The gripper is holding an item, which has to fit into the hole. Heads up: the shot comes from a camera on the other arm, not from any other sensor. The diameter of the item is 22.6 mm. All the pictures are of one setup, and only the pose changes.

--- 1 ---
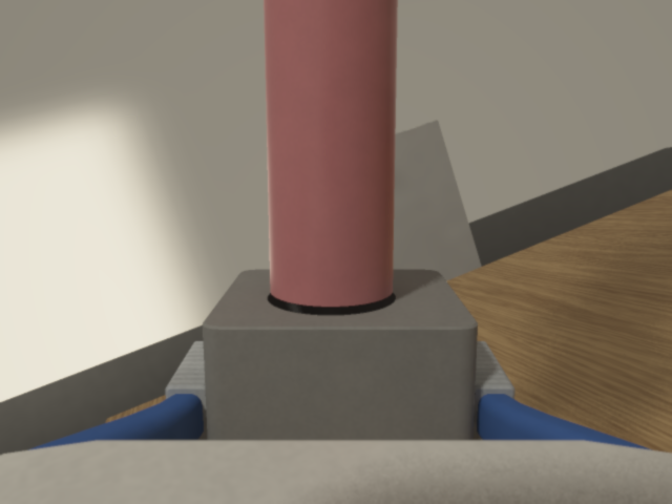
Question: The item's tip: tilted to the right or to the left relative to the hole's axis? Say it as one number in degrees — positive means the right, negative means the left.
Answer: 0

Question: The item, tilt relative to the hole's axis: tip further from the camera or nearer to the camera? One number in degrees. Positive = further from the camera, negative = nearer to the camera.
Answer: 0

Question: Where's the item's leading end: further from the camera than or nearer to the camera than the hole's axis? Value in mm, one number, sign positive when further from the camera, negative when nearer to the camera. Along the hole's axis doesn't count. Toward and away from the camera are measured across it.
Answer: 0.0

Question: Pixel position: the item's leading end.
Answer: (331, 289)

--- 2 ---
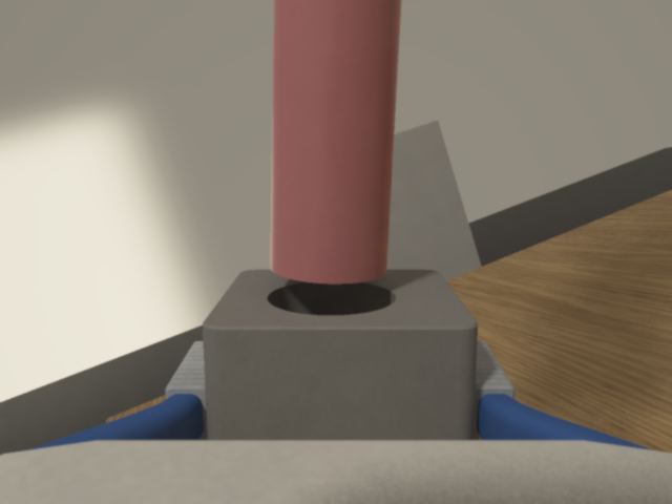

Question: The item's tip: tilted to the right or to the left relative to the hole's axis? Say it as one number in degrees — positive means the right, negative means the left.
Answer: -2

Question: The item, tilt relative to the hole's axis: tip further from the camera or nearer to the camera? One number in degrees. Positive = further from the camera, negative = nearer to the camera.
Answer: +1

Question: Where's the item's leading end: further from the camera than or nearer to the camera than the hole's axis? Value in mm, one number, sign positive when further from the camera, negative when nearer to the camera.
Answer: +5.9

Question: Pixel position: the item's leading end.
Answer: (328, 268)

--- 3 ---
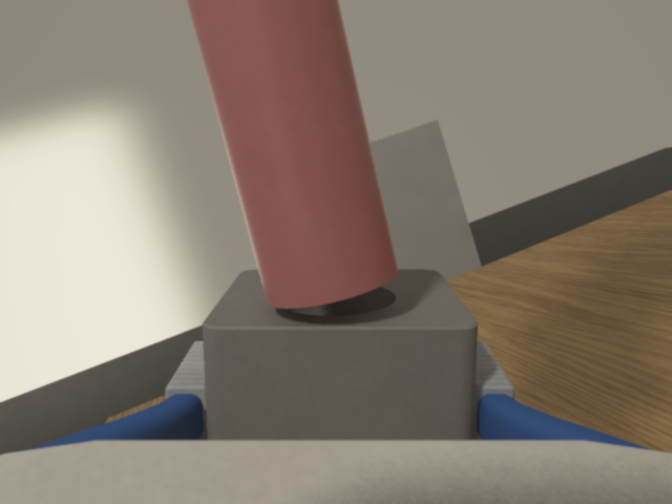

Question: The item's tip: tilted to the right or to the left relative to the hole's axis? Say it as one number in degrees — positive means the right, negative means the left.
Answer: +13

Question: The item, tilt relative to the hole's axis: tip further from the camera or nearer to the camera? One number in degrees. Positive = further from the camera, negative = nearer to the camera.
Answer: 0

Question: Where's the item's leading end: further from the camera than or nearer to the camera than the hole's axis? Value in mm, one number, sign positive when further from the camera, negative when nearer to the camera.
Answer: -9.2

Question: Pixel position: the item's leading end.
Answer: (332, 284)

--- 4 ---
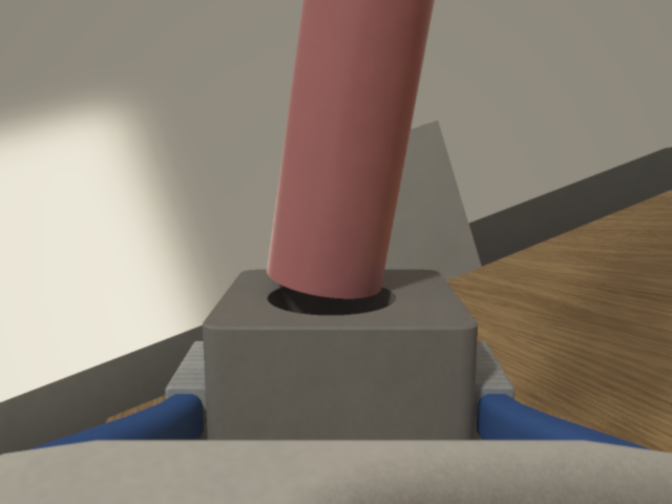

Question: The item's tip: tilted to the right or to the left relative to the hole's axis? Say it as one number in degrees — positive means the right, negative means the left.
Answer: -9

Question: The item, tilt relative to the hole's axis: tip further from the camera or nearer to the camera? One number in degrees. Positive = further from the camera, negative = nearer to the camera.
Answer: +3

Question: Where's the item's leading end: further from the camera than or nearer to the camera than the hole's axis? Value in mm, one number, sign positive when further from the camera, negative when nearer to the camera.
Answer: +6.1

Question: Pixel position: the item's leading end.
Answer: (324, 277)

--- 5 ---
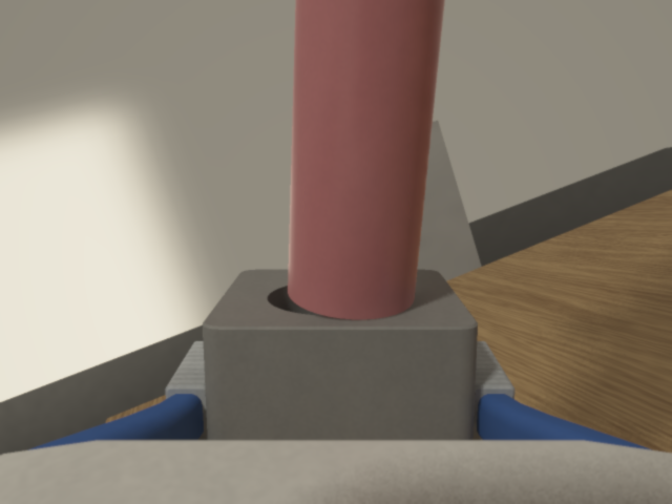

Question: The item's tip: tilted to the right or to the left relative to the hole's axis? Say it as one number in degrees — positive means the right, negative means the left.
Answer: -3

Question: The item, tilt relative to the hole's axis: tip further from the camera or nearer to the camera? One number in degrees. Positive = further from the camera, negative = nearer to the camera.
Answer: +8

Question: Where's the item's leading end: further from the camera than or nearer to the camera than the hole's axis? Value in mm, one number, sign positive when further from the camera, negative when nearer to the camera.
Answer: -3.6

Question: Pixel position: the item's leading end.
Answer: (350, 291)

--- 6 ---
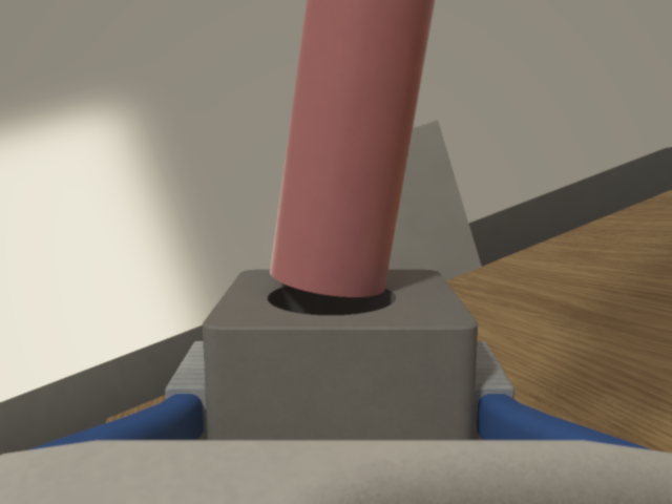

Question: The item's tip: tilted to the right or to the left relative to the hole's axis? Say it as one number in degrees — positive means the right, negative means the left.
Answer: -9

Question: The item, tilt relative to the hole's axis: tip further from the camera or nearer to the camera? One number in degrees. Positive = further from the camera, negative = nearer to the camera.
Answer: 0

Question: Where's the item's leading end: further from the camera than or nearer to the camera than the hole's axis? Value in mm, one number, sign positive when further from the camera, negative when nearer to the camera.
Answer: +5.7

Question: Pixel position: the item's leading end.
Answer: (327, 279)

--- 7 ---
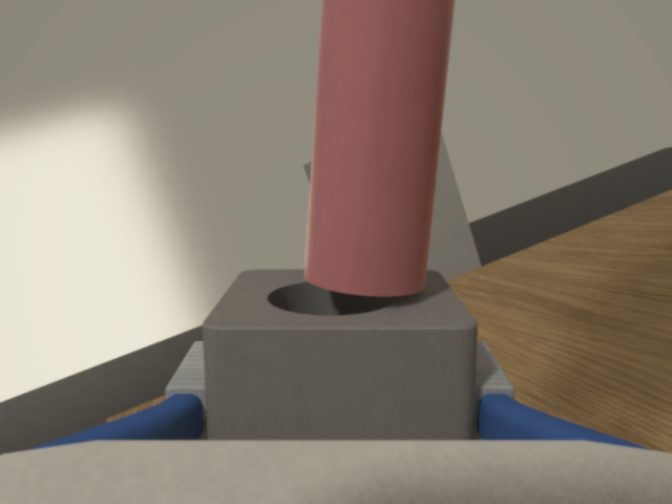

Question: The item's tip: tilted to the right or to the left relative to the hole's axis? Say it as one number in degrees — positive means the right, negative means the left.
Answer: -4

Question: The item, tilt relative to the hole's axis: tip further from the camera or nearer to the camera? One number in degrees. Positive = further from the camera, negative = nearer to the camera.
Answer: 0

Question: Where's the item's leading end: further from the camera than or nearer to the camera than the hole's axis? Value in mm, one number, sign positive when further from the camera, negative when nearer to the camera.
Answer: +1.5

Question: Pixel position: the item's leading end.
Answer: (364, 279)

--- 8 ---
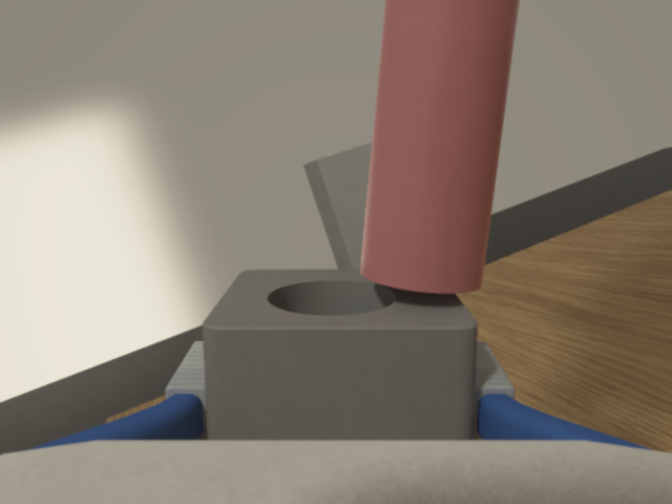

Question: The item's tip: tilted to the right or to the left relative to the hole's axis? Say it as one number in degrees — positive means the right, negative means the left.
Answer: -5

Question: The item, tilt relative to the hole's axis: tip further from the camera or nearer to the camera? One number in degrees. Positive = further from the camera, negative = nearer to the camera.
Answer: -1

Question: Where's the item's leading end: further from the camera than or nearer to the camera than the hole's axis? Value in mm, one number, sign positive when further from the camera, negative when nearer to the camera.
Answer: +2.4

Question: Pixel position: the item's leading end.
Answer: (420, 277)
